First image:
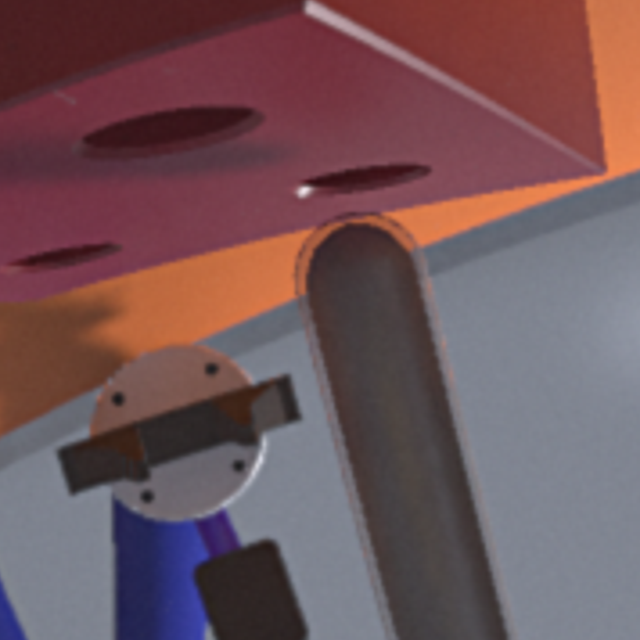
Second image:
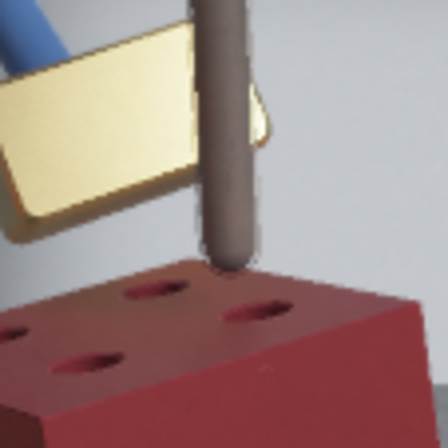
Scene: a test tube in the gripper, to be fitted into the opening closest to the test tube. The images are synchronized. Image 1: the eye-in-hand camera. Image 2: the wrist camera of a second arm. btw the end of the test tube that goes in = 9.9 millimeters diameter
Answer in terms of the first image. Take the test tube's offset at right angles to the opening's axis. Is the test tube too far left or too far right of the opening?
left

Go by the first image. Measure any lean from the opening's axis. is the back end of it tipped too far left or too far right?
right

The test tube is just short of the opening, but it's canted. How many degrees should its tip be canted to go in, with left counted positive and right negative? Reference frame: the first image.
-6°

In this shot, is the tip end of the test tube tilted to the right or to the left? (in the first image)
It's tilted to the left.

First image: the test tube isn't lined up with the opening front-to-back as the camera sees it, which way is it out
forward, toward the camera

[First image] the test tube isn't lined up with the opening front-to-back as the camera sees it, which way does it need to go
back, away from the camera
